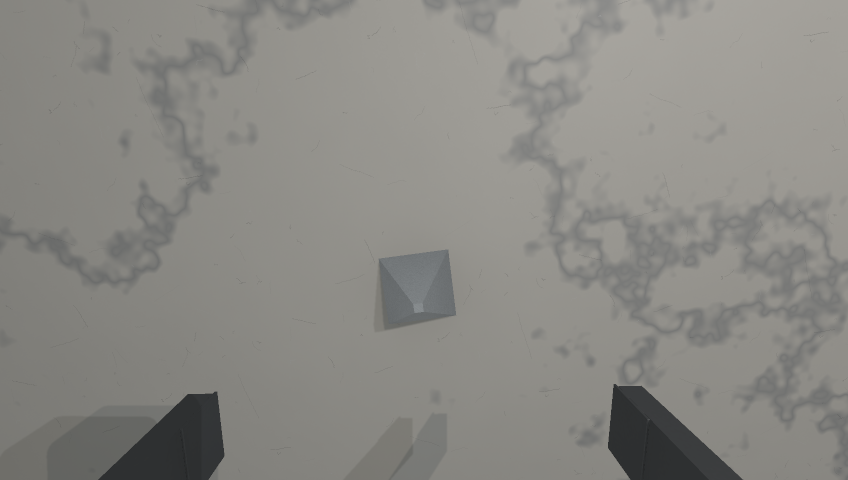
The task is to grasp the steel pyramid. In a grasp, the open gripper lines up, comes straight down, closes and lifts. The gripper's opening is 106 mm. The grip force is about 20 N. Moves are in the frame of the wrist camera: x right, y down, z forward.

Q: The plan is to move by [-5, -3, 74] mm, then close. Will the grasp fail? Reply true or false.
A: true

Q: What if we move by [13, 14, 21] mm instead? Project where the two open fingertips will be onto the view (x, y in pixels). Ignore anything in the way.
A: [296, 434] and [617, 427]

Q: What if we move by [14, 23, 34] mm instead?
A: [312, 440] and [601, 434]

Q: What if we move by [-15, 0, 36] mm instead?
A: [235, 374] and [522, 369]
